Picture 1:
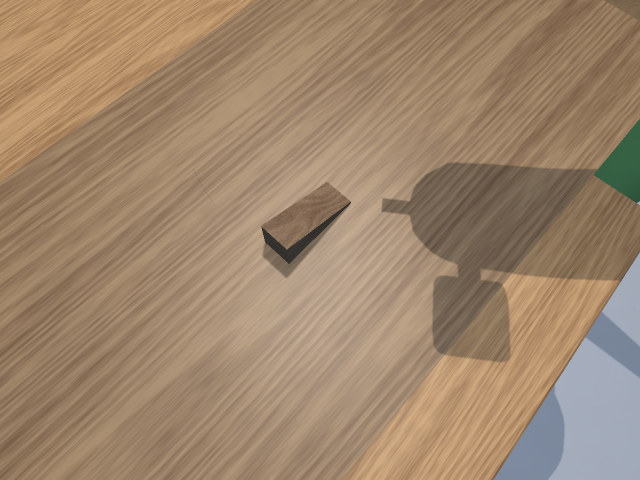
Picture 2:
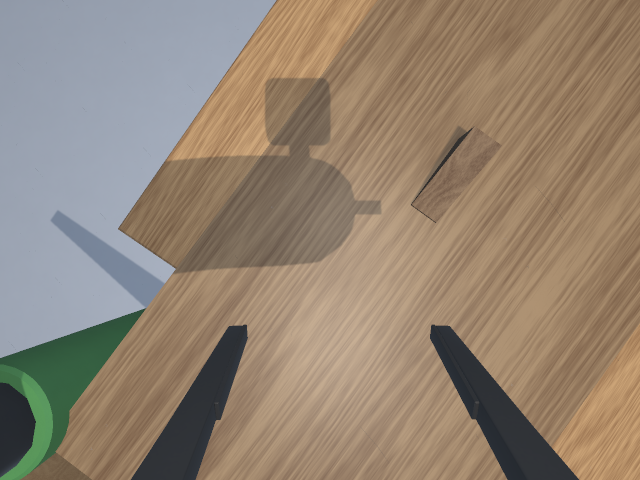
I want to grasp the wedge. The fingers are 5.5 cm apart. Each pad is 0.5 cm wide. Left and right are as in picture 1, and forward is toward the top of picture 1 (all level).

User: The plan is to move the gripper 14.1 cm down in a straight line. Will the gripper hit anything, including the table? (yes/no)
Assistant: no
